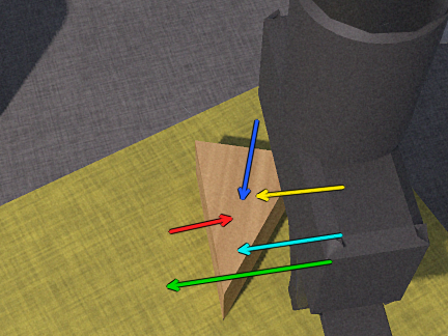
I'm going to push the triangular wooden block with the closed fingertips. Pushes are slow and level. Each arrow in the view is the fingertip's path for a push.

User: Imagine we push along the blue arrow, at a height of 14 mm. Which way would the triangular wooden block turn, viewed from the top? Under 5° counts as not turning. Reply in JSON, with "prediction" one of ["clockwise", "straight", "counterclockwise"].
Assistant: {"prediction": "straight"}
